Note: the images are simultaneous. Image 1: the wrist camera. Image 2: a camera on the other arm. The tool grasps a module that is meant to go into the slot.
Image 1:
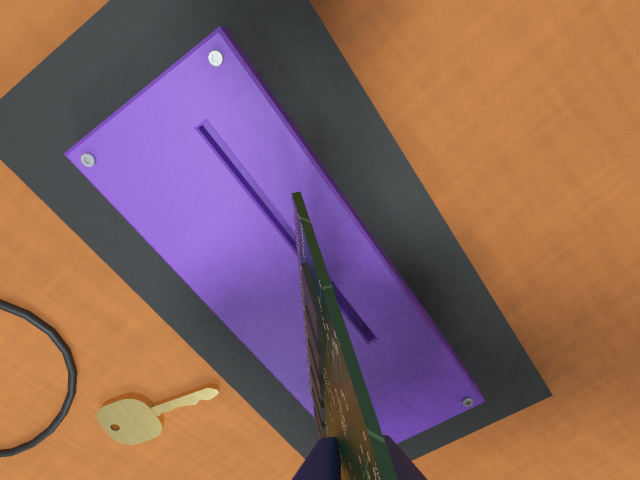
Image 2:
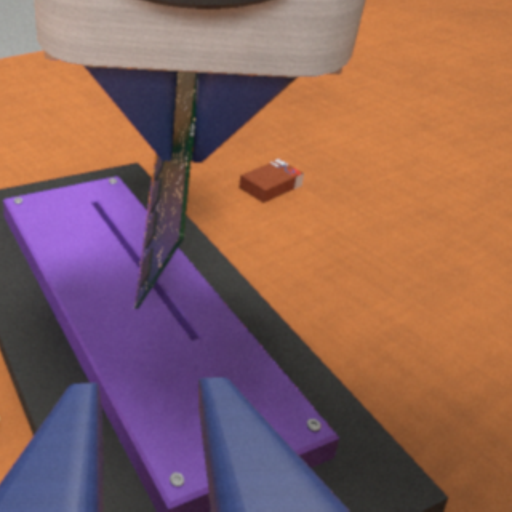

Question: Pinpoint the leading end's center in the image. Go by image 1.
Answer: (306, 320)

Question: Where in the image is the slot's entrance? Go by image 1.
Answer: (296, 245)

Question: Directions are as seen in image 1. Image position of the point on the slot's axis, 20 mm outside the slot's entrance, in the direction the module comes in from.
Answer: (294, 276)

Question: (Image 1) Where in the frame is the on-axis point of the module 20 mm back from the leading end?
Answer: (327, 396)

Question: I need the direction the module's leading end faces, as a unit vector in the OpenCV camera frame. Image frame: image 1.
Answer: [-0.25, -0.74, 0.62]

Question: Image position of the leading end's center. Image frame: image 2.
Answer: (151, 196)

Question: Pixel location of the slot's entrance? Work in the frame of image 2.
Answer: (138, 260)

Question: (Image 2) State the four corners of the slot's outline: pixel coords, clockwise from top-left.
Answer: (91, 202), (97, 200), (199, 335), (191, 337)

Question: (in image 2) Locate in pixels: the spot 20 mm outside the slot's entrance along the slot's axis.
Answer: (141, 219)

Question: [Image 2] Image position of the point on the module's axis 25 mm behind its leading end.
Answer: (169, 161)

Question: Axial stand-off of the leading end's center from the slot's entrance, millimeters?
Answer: 34.4 mm

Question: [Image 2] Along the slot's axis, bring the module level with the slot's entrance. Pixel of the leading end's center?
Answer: (145, 268)

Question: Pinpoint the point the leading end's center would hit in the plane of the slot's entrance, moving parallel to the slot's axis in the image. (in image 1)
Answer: (308, 258)

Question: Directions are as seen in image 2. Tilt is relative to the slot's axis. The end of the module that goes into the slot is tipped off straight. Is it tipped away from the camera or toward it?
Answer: away

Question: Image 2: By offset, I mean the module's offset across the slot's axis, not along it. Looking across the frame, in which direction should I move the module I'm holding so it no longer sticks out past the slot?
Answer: To the left.

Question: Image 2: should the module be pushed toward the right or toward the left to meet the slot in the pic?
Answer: toward the left

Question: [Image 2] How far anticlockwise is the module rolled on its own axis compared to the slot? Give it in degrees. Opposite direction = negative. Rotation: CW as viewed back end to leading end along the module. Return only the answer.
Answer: -30

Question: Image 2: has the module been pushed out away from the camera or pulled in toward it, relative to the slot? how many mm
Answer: pulled in toward the camera, 5.0 mm

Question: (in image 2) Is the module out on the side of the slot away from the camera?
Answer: No

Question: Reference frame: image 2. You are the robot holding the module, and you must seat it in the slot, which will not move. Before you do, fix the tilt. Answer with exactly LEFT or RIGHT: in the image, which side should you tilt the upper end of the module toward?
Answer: LEFT

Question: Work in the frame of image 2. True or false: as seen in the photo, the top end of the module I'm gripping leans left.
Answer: False
